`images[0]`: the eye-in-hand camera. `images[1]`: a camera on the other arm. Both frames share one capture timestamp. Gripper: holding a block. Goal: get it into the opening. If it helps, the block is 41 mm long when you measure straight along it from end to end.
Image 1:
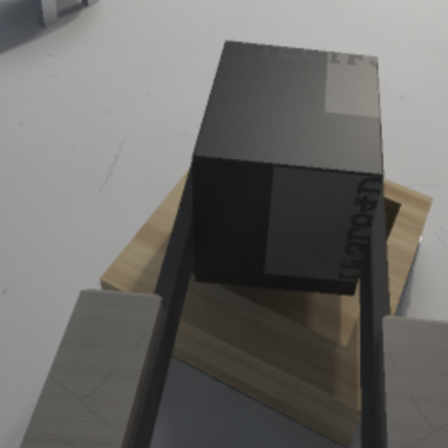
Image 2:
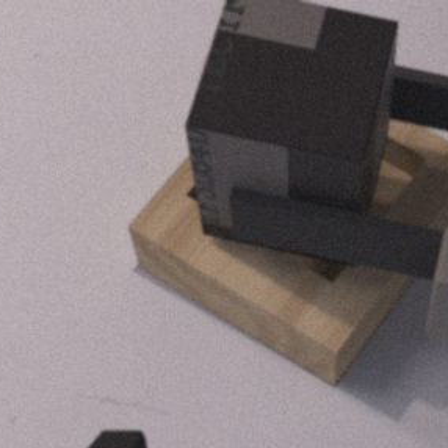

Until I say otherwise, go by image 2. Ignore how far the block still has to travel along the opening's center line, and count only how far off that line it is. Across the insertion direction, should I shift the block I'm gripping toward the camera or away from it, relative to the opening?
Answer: I should shift it away from the camera.

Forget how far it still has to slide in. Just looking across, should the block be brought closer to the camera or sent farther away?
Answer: farther away

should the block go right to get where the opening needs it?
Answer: yes

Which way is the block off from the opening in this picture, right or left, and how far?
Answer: Left, 3 mm

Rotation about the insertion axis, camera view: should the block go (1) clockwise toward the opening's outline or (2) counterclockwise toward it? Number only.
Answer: 1

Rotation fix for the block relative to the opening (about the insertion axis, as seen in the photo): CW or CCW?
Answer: CW
